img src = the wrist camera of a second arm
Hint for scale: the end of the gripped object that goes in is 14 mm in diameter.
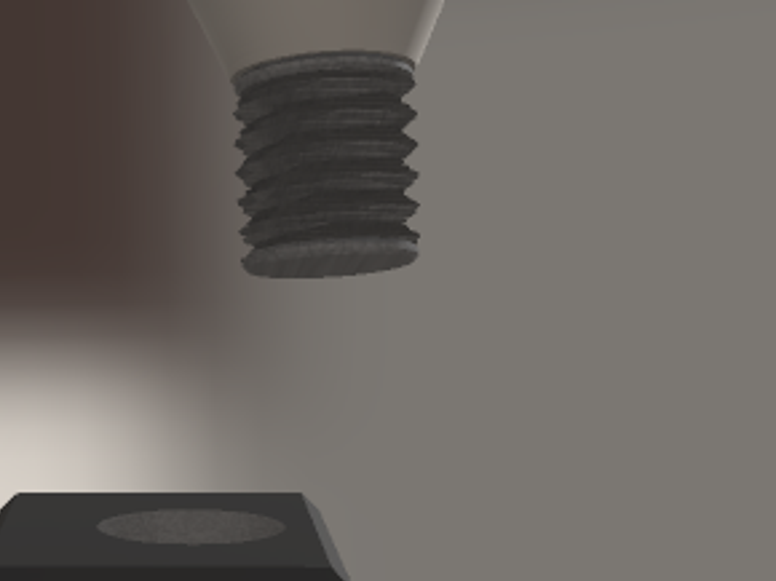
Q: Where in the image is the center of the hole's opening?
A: [191, 526]
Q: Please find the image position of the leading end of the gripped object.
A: [330, 266]
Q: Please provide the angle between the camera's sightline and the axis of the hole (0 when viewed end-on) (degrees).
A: 80 degrees
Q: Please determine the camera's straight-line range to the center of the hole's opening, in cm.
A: 14.4 cm
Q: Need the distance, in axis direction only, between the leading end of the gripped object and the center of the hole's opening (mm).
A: 19.2 mm
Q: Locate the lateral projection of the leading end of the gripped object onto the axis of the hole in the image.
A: [192, 269]
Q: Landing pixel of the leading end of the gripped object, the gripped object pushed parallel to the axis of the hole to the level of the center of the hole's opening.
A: [323, 516]
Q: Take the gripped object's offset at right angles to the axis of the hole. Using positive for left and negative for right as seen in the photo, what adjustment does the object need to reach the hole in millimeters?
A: +10.3 mm
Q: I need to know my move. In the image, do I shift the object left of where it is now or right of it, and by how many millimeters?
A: Left of it, 10.3 mm
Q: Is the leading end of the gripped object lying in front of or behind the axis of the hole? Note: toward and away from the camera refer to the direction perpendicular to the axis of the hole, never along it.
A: behind
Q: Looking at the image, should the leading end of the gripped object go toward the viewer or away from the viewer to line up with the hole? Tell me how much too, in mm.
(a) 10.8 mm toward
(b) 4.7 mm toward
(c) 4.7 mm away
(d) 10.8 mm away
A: b
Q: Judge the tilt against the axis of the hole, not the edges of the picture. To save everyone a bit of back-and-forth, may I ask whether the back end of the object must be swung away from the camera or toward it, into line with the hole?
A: Toward
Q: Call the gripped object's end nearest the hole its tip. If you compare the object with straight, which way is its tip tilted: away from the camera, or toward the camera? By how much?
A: Toward the camera, 10 degrees
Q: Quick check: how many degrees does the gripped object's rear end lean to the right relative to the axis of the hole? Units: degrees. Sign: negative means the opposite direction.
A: -4
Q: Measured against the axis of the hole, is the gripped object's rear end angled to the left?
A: yes
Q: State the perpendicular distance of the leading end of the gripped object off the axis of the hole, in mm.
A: 11.4 mm
